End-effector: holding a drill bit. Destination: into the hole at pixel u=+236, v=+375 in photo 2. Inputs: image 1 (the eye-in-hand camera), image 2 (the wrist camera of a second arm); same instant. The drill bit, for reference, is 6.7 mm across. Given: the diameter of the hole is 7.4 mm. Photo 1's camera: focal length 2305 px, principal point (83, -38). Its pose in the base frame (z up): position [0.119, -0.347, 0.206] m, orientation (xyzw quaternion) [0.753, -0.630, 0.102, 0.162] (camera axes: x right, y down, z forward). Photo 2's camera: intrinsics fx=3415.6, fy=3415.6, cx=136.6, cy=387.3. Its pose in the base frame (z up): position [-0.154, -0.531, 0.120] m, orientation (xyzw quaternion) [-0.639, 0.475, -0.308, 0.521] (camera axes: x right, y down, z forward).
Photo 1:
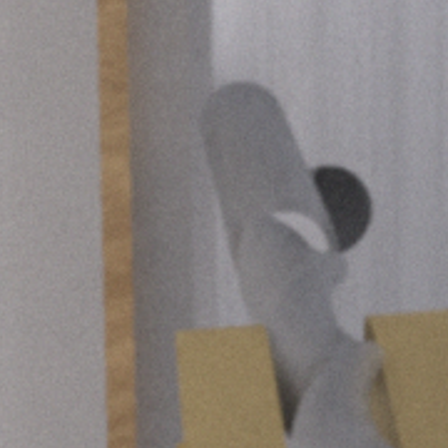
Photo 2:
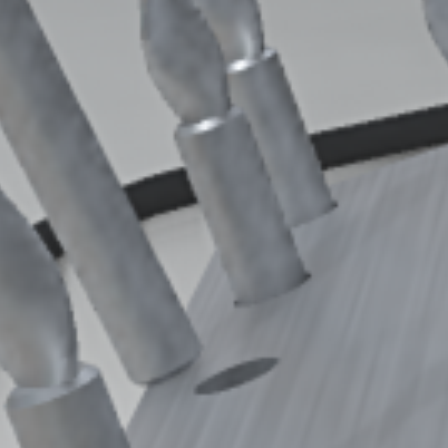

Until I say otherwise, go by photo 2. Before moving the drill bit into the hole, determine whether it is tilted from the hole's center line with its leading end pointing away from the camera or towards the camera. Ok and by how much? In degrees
0.0°

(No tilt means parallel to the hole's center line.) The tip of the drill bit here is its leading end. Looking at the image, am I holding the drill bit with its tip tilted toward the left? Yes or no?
No

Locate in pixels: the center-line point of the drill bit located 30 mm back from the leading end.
(7, 50)

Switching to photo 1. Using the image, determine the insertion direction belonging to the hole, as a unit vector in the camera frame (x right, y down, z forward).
[-0.10, -0.13, 0.99]

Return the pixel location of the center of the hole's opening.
(326, 210)

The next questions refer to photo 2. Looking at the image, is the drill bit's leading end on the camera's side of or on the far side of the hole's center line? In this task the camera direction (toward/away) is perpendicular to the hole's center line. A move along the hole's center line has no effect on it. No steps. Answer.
far side

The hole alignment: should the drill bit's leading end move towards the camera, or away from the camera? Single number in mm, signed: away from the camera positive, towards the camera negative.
-8.9

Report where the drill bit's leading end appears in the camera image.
(170, 371)

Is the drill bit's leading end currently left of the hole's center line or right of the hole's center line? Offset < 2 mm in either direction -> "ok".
left

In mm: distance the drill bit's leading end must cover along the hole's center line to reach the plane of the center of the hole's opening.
0.4 mm

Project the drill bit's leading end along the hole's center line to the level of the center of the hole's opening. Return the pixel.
(172, 375)

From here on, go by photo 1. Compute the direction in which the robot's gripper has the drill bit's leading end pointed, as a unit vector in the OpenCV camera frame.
[-0.01, -0.15, 0.99]

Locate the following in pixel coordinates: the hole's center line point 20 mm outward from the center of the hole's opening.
(383, 277)

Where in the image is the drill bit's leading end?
(241, 121)

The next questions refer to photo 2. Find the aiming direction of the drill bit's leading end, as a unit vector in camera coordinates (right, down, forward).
[0.45, 0.87, 0.21]

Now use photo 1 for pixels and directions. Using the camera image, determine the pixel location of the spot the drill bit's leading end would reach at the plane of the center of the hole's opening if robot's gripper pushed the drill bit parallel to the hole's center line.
(241, 120)

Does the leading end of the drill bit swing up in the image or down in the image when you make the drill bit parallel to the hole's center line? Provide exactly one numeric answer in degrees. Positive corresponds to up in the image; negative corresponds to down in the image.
-1.3
